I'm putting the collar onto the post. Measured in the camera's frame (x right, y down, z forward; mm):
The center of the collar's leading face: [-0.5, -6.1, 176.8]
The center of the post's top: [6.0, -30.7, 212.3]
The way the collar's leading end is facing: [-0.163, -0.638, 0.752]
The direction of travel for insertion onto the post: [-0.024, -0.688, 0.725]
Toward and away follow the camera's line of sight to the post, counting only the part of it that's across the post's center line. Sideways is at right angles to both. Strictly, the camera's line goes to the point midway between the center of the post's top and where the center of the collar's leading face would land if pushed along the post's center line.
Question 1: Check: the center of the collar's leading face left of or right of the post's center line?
Left
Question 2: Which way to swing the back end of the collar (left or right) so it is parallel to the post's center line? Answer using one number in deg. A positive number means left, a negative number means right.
8
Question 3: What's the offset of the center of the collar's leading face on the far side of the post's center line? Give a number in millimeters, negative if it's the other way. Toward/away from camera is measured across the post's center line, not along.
-7
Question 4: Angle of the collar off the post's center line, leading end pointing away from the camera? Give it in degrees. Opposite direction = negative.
3
